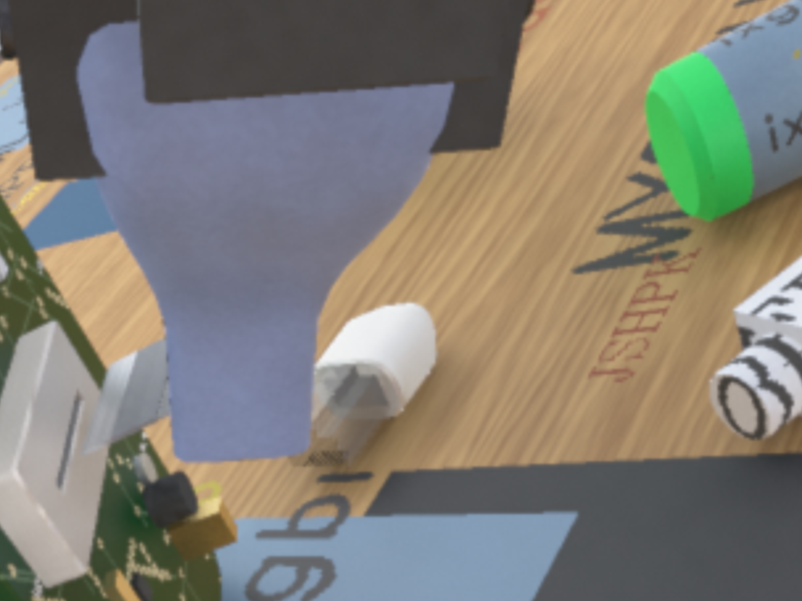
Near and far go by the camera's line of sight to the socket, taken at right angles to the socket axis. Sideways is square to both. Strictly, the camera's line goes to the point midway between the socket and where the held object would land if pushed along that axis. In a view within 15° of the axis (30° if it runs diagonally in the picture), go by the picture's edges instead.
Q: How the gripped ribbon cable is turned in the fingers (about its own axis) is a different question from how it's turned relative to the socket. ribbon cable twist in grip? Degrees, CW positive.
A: +15°
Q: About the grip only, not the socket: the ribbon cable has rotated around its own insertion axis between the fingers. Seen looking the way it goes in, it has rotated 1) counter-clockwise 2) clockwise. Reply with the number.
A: 2
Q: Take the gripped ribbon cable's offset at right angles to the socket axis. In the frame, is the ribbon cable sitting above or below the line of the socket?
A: Above
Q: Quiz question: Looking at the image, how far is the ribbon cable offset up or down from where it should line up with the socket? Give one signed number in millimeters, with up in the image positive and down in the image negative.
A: +2.0 mm
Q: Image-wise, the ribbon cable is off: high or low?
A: High
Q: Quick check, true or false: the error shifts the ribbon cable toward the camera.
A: False
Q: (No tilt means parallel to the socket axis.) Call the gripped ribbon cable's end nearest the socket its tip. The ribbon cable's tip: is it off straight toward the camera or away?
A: Away, by 6°.
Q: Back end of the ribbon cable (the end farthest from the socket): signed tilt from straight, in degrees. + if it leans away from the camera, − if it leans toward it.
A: -6°
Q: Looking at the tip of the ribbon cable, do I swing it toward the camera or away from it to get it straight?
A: Toward
